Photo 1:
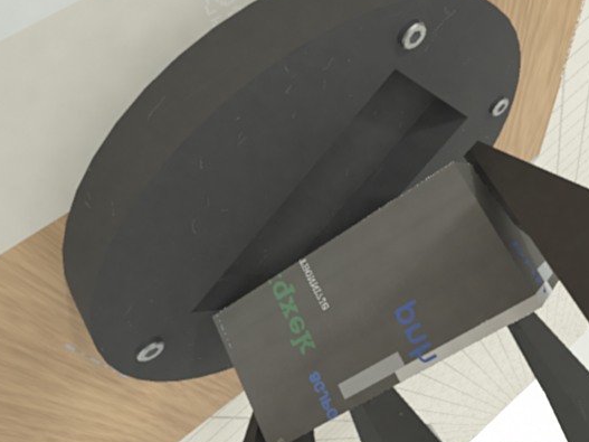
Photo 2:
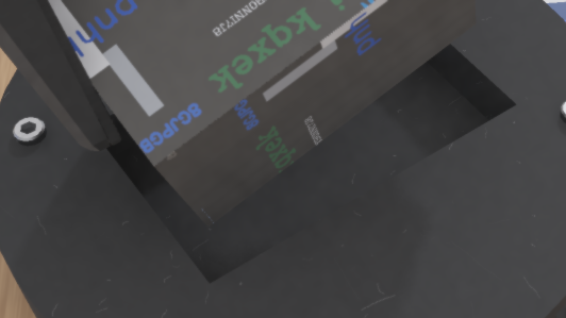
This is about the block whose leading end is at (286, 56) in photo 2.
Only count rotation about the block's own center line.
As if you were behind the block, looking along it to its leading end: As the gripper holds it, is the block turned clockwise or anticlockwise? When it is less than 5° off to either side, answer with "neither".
neither
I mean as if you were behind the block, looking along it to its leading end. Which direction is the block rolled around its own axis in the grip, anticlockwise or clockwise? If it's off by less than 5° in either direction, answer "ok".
ok
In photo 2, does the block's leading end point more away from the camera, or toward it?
away
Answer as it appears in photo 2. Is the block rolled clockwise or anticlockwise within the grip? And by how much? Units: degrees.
anticlockwise, 1°
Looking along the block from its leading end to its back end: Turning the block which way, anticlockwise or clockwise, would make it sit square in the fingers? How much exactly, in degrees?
anticlockwise, 1°
